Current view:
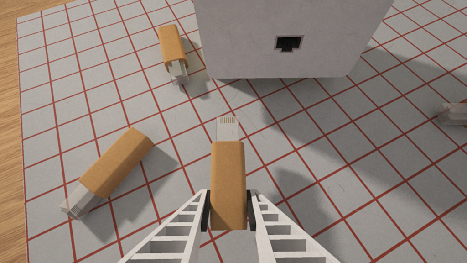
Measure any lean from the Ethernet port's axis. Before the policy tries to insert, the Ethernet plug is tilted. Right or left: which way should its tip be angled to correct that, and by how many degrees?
Right, 2 degrees
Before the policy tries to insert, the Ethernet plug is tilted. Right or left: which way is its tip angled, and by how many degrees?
Left, 2 degrees
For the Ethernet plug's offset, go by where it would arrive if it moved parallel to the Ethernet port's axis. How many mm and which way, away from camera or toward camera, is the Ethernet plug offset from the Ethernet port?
19.0 mm away from the camera.
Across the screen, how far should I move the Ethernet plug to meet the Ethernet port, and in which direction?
33.9 mm to the right
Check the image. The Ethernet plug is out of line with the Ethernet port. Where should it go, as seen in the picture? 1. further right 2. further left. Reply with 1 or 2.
1
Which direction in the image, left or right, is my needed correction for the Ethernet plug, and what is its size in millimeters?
Right, 33.9 mm
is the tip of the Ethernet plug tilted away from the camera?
no
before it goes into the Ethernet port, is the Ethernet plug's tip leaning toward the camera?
yes
